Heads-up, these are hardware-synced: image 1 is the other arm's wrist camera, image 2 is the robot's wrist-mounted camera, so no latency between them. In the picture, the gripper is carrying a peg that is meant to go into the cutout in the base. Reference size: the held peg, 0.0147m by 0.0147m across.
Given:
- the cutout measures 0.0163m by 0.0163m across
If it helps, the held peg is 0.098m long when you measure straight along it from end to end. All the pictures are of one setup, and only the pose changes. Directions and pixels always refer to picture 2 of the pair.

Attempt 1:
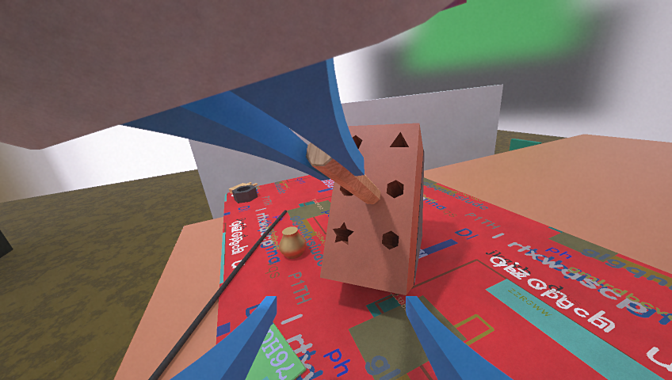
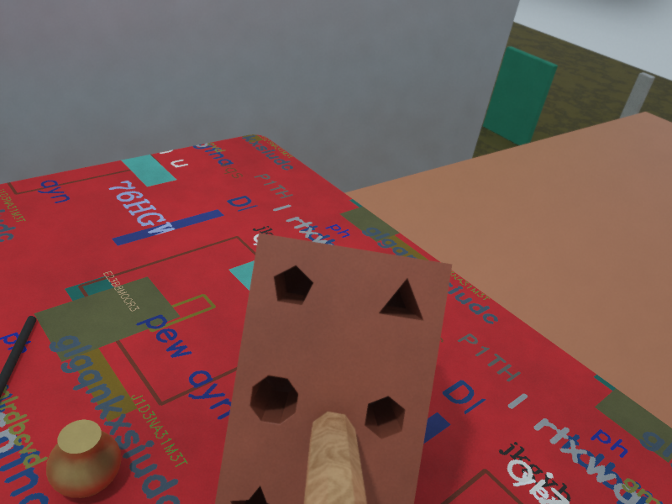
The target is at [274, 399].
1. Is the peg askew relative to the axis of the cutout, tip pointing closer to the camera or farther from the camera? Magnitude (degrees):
0.0°

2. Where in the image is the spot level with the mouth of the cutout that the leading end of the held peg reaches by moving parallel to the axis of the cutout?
[332, 429]

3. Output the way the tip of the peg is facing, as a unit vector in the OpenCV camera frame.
[-0.01, 0.00, 1.00]

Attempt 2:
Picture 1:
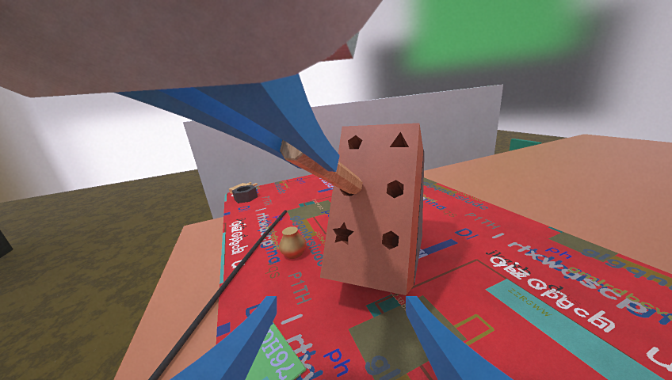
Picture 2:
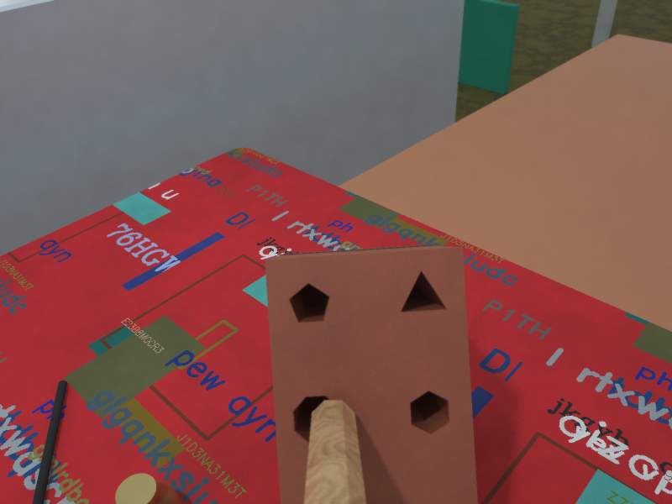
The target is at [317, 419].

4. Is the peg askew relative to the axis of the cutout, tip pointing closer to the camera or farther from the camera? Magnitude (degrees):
closer, 2.5°

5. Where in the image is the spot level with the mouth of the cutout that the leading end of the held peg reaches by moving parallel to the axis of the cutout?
[333, 417]

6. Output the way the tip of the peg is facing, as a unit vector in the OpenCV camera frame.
[-0.01, -0.06, 1.00]

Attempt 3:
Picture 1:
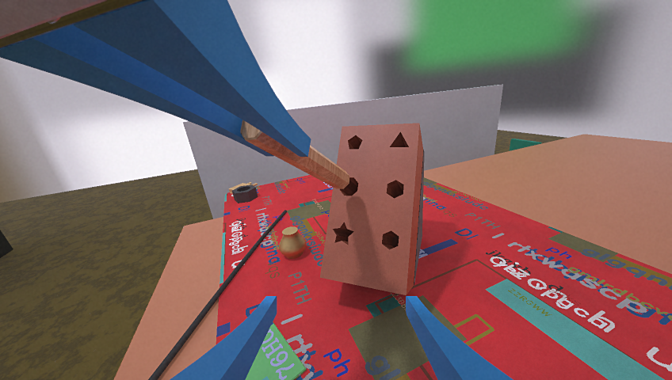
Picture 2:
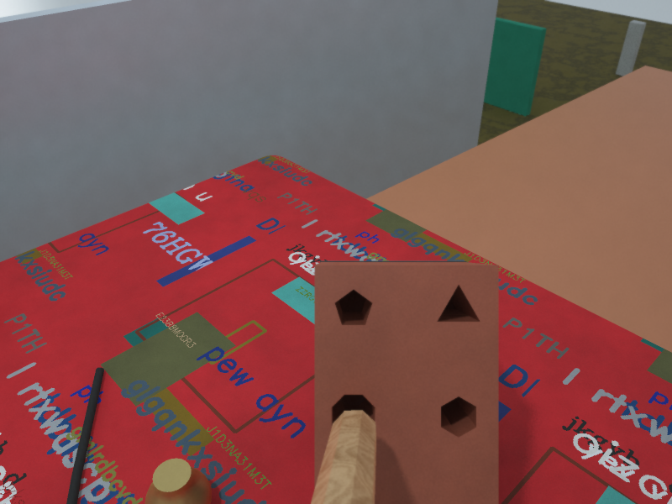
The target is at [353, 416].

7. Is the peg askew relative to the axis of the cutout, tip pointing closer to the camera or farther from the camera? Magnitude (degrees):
closer, 0.2°

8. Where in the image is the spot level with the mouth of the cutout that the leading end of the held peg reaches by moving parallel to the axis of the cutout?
[353, 415]

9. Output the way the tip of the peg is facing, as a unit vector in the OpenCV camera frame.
[0.08, -0.01, 1.00]
